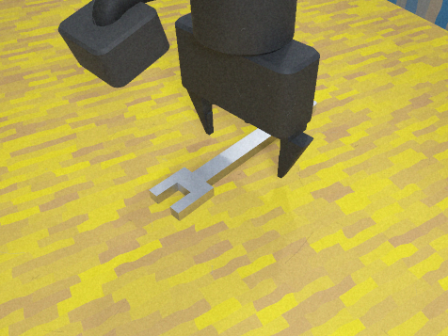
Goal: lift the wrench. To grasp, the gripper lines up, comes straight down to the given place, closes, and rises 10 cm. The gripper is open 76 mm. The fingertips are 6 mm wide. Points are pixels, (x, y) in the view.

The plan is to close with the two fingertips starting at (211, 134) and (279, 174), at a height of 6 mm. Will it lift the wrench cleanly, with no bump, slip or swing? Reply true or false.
true
